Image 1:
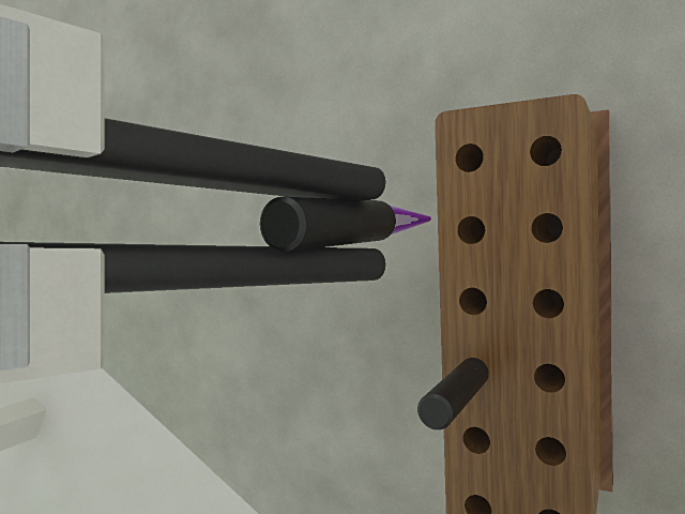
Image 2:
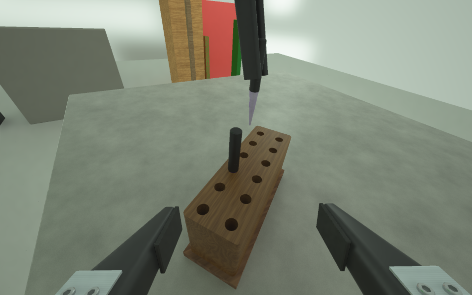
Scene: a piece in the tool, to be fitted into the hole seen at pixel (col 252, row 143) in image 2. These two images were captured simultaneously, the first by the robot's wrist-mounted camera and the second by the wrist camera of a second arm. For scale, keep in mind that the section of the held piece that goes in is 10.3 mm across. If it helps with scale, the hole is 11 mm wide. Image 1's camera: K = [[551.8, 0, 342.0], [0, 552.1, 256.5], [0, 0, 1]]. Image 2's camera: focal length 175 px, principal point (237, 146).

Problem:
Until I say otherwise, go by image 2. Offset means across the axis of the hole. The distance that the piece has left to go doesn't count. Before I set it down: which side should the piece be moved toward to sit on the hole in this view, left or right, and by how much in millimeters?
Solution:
Right, 7.4 millimeters
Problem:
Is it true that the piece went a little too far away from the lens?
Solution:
Yes
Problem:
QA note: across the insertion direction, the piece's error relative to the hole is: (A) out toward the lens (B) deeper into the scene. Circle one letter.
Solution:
B
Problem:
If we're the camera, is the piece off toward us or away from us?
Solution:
away from us
